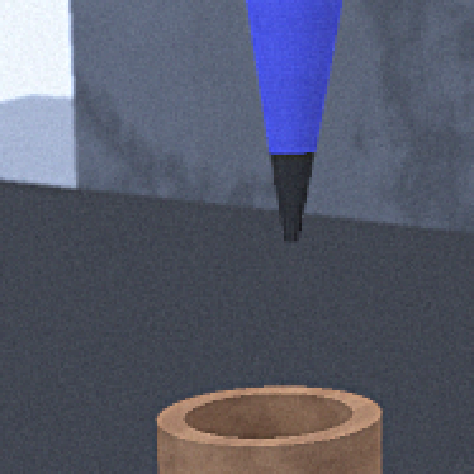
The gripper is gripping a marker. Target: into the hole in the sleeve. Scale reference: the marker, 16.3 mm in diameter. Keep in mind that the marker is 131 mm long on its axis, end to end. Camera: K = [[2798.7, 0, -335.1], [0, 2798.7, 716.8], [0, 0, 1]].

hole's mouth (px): (268, 415)
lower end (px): (291, 241)
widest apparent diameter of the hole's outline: 168 px
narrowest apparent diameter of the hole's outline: 44 px
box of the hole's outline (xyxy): [184, 393, 352, 438]
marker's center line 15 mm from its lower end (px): (293, 98)
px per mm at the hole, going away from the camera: 2.4
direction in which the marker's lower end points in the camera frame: [0.05, 0.96, 0.27]
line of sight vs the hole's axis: 75°
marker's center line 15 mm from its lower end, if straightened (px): (289, 100)
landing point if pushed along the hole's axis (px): (293, 414)

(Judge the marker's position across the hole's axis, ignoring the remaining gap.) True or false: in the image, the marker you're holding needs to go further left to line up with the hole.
True

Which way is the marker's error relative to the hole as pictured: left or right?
Right

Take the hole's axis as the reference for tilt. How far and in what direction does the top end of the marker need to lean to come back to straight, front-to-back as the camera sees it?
6° toward the camera

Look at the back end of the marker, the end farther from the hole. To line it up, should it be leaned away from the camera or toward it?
Toward it

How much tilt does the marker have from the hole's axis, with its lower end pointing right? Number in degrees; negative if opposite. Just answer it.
-2

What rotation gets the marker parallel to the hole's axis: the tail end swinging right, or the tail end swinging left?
left
